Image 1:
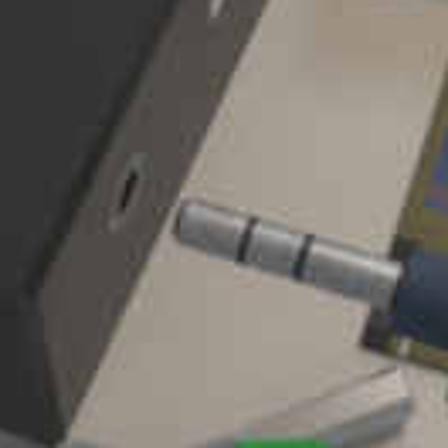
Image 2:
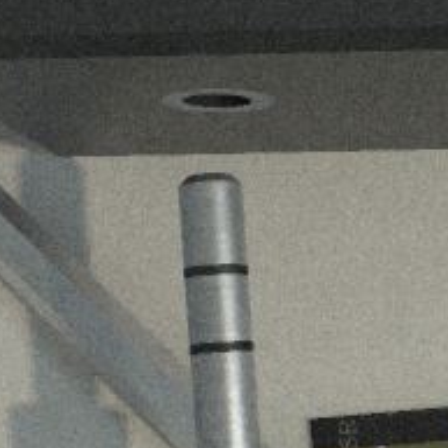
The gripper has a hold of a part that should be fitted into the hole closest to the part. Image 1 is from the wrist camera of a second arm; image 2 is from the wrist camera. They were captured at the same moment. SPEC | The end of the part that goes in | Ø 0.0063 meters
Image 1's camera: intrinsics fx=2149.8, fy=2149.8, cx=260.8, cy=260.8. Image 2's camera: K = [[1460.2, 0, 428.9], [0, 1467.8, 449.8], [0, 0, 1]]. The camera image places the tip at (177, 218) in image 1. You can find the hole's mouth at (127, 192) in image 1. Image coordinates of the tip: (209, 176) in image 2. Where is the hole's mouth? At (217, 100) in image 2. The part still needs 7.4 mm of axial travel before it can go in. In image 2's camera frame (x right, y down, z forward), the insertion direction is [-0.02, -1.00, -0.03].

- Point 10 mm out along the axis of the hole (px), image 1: (199, 219)
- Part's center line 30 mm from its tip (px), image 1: (402, 289)
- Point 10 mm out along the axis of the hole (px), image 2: (219, 202)
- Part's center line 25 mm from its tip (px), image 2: (227, 429)
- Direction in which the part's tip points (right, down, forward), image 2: [-0.07, -1.00, -0.03]
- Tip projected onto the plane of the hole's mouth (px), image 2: (207, 100)
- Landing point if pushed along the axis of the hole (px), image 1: (124, 199)
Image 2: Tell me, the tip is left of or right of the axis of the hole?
Left
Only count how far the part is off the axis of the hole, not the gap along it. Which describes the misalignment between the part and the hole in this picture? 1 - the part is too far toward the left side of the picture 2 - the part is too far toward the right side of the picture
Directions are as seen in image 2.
1
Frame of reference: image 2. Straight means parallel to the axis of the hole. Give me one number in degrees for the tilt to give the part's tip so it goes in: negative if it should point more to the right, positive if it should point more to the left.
-2.9°
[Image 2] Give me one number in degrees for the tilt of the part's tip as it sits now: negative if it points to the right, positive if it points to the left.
+2.9°
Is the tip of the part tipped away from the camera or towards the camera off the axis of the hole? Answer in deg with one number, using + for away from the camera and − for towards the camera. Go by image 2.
0.8
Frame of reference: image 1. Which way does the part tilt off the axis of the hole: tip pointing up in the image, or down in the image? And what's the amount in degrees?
Down, 2.8°
